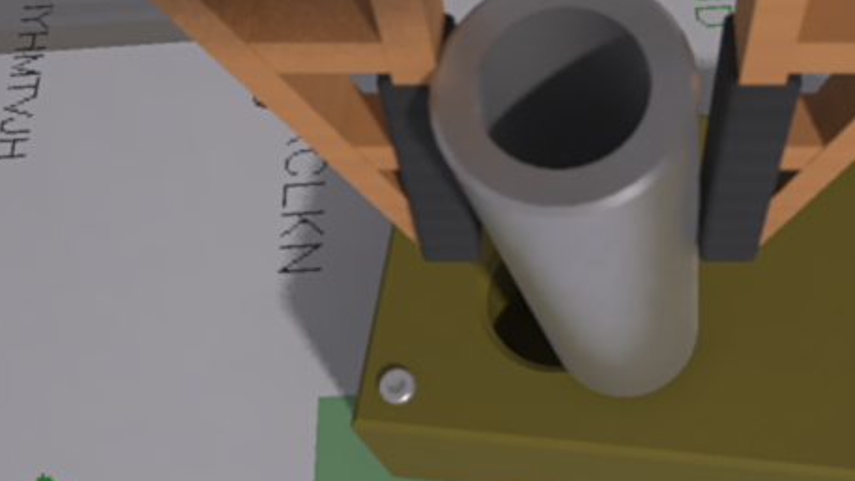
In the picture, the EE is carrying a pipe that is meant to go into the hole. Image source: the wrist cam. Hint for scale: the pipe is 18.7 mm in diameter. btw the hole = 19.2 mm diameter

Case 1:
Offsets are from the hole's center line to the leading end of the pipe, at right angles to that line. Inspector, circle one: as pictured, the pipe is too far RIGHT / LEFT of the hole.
Right
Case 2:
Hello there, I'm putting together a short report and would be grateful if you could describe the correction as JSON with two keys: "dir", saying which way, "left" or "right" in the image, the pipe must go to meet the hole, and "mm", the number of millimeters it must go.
{"dir": "left", "mm": 8.2}
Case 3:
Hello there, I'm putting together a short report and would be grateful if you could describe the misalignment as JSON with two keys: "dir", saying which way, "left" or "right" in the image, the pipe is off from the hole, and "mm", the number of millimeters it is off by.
{"dir": "right", "mm": 8.2}
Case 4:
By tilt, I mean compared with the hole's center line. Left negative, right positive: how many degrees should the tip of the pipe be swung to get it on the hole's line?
-3.8°
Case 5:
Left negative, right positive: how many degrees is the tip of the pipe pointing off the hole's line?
3.8°
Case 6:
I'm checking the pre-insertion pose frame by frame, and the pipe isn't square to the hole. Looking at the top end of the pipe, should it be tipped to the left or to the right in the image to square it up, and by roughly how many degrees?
To the right, about 3.8°
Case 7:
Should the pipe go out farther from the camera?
Yes
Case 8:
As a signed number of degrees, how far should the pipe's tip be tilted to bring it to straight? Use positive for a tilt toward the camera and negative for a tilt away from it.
+6.9°
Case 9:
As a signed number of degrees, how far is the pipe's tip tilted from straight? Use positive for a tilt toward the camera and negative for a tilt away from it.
-6.9°
